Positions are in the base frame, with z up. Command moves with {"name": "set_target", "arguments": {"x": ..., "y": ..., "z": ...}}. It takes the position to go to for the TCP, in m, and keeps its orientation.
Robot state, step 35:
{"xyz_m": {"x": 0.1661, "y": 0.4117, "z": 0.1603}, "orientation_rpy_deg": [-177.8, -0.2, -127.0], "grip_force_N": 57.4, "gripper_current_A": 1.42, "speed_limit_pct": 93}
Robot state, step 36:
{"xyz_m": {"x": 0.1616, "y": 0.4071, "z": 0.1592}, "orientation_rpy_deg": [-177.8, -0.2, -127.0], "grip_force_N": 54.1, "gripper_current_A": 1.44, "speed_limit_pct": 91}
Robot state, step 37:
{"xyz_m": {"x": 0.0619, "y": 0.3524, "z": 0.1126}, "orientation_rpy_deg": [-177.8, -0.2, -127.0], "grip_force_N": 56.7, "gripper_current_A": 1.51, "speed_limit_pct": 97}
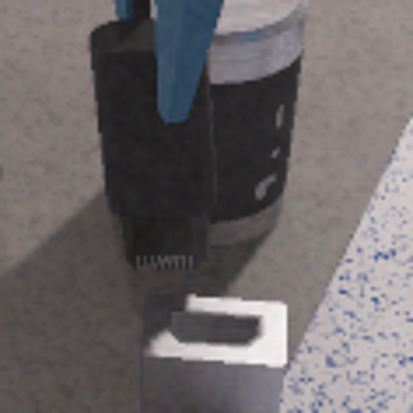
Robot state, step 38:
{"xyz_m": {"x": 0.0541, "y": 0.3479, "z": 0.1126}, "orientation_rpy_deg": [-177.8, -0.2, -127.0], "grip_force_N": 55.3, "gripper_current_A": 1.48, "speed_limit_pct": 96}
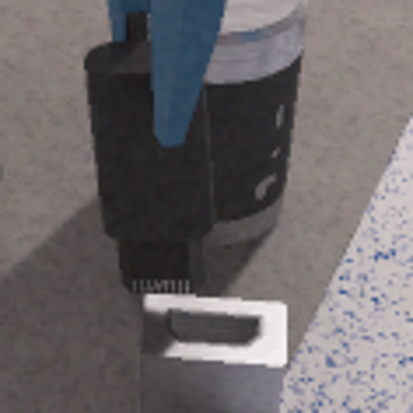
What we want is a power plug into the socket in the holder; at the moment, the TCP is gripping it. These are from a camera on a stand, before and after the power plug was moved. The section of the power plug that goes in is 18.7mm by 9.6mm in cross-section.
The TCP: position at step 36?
{"x": 0.1616, "y": 0.4071, "z": 0.1592}

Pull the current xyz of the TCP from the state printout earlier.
{"x": 0.0541, "y": 0.3479, "z": 0.1126}

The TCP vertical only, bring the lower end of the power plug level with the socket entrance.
{"name": "set_target", "arguments": {"x": 0.0541, "y": 0.3479, "z": 0.1071}}

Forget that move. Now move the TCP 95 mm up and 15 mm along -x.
{"name": "set_target", "arguments": {"x": 0.0391, "y": 0.3479, "z": 0.2076}}
